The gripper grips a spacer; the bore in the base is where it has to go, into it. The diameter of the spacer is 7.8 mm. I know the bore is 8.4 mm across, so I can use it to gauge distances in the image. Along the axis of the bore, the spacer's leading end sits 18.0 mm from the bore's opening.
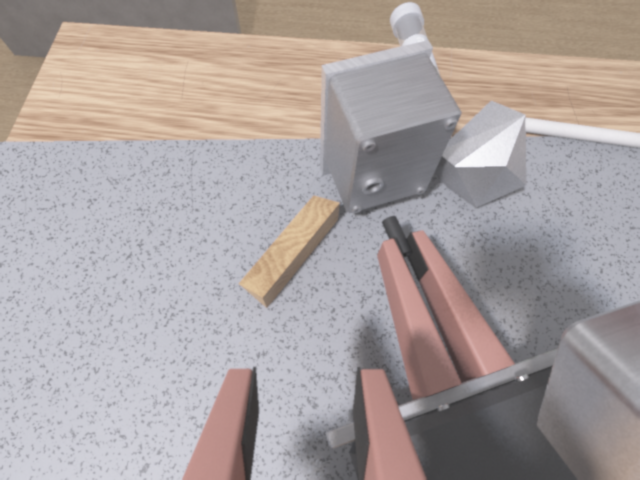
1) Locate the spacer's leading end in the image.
(389, 219)

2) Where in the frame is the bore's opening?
(373, 187)

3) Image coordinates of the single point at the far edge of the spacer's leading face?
(390, 222)

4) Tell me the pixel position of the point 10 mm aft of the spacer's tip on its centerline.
(396, 237)

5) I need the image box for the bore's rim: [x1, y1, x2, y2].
[365, 182, 380, 192]

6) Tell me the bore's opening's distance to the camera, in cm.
21.5 cm

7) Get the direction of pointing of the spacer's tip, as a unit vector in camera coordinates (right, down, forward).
[-0.32, -0.87, 0.38]

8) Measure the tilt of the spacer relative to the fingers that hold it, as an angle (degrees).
0 degrees

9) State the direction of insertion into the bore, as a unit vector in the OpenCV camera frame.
[-0.32, -0.87, 0.38]

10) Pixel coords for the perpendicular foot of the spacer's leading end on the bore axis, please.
(386, 217)

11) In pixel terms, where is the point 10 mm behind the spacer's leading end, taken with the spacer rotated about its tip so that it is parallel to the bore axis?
(396, 237)

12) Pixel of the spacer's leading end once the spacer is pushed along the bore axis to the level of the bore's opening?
(375, 190)

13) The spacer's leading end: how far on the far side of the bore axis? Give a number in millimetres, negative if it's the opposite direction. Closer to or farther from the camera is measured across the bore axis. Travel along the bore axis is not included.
3.7

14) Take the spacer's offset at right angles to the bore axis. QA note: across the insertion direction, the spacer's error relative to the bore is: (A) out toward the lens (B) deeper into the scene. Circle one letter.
B
